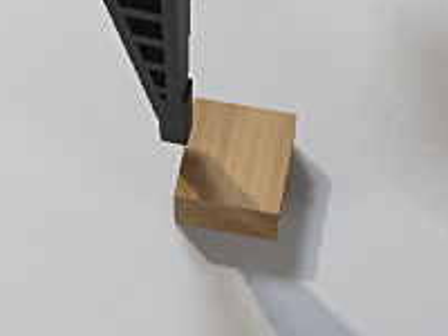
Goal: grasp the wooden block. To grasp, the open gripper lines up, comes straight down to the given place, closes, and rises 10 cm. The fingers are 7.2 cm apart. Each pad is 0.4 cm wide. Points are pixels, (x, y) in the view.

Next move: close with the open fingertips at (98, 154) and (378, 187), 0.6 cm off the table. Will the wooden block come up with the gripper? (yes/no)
yes
